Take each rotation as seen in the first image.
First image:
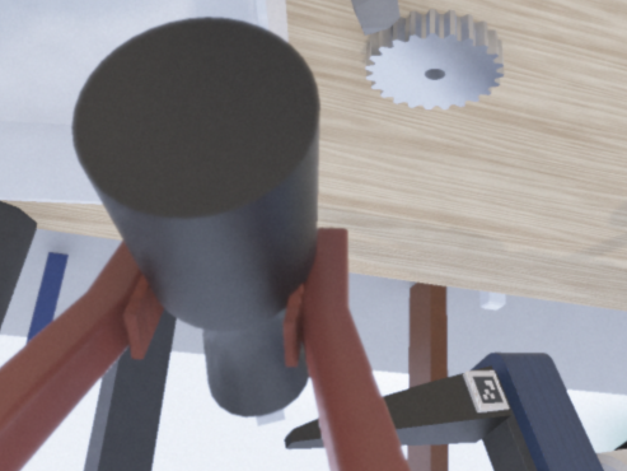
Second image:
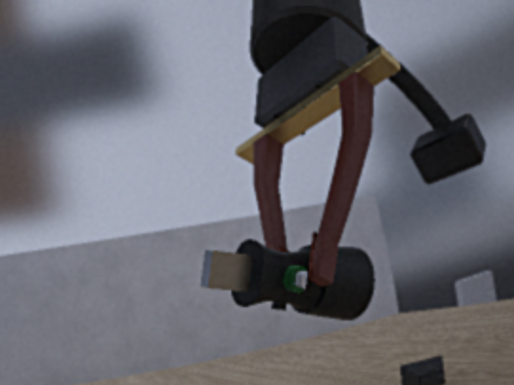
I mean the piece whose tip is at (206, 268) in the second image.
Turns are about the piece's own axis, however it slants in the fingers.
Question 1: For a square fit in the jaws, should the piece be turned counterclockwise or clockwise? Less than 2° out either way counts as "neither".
Clockwise
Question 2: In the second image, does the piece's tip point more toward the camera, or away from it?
Toward
